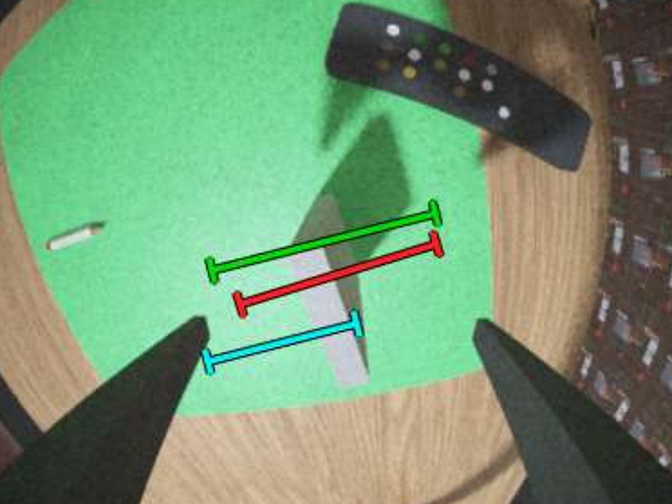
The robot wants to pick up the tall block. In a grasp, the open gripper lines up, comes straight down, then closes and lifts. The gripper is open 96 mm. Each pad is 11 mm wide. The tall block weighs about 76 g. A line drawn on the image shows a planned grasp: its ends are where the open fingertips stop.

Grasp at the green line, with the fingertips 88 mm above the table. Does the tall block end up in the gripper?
Yes
